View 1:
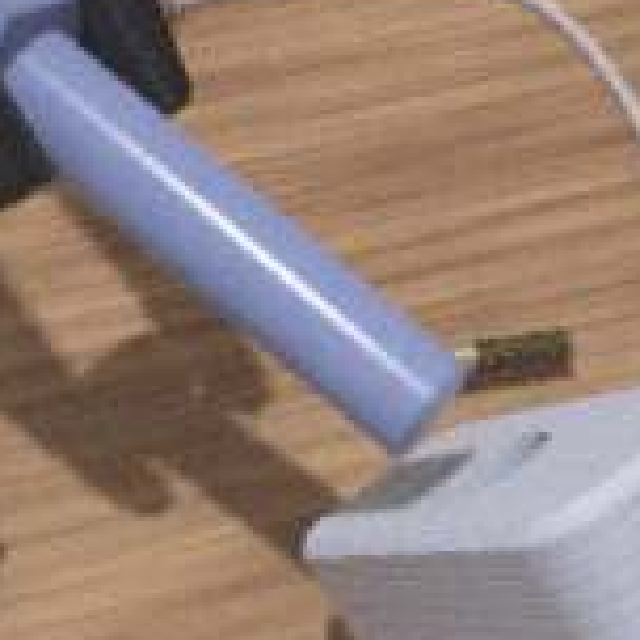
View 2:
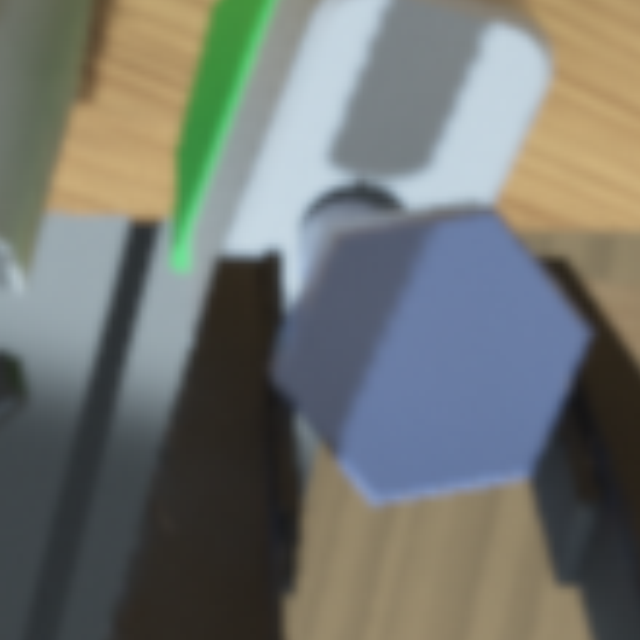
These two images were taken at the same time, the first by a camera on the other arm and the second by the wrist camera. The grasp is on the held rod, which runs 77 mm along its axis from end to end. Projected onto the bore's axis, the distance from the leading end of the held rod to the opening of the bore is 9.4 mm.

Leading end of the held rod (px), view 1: (430, 412)
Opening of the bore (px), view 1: (491, 467)
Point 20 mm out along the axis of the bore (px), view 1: (407, 321)
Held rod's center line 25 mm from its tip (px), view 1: (273, 282)
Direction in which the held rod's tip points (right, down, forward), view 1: [0.75, 0.65, -0.13]
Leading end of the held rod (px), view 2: (349, 255)
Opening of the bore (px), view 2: (355, 231)
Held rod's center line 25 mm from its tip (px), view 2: (367, 277)
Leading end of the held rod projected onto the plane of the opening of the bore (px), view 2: (342, 217)
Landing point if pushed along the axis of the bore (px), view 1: (469, 479)
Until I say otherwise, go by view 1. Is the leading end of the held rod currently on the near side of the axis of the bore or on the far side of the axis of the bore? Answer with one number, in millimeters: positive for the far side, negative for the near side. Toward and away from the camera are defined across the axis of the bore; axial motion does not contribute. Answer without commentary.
0
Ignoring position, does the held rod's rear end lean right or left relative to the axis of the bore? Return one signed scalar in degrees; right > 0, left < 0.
-20
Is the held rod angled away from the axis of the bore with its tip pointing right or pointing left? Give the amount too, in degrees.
20° right
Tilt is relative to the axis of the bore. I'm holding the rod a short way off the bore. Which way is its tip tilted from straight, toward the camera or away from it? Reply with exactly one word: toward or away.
toward
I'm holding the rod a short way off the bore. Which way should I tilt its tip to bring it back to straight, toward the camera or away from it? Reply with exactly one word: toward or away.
away
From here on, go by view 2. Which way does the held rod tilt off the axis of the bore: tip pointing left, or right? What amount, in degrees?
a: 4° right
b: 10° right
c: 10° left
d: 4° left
d
